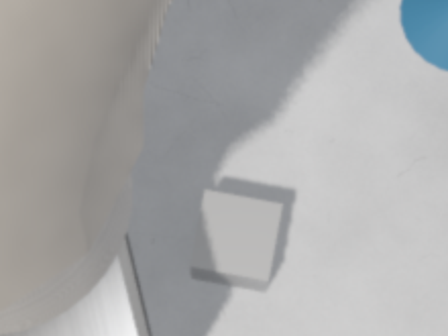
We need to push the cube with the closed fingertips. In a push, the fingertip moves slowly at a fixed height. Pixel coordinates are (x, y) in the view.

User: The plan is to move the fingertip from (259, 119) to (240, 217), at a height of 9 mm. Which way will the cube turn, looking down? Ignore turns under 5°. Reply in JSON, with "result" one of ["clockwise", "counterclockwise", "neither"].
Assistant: {"result": "neither"}

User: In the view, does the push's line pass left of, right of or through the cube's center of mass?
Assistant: Through it

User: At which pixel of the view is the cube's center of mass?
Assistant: (235, 242)

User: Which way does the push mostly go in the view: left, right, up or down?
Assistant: down
